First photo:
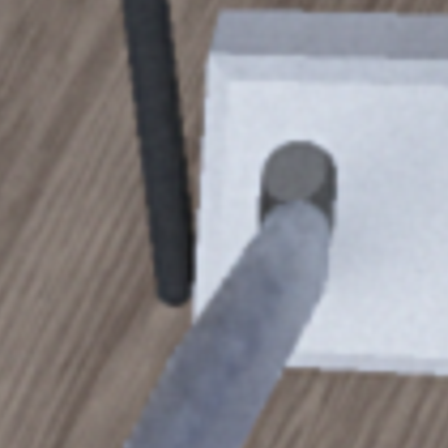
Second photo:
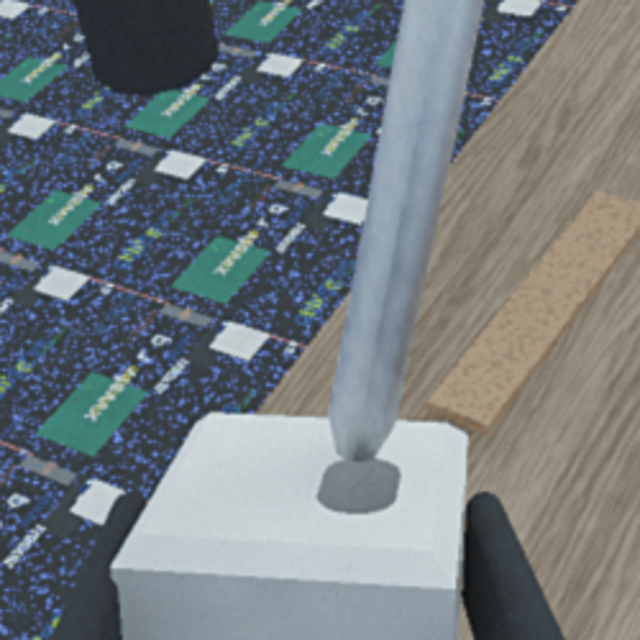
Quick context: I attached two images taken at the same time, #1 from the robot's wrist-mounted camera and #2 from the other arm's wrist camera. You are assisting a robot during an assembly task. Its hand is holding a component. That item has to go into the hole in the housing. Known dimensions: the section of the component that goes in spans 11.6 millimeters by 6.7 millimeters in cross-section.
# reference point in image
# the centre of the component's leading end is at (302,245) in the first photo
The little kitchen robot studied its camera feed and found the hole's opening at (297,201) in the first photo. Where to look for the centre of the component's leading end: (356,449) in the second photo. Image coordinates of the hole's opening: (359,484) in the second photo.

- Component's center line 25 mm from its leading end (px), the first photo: (256,320)

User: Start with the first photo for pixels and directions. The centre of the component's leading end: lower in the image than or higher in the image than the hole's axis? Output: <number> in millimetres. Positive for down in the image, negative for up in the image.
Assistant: +4.2

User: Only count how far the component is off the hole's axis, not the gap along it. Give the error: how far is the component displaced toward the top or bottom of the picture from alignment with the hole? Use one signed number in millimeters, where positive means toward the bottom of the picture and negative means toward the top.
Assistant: +4.2 mm
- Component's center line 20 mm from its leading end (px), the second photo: (394,255)
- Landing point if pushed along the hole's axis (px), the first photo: (302,241)
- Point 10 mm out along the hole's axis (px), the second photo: (359,390)

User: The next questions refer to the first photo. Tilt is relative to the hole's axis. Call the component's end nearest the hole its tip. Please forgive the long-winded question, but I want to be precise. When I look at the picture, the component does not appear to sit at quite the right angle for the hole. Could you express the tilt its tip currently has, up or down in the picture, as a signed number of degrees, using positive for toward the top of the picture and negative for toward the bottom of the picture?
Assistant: +5.3°

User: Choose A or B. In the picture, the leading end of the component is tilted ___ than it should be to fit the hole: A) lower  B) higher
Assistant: B

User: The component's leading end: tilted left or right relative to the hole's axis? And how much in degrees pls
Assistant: 10.1 degrees right

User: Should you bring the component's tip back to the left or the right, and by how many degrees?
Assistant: The left, 10.1°
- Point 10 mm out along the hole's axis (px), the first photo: (298,219)
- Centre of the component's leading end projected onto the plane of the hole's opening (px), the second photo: (356,466)
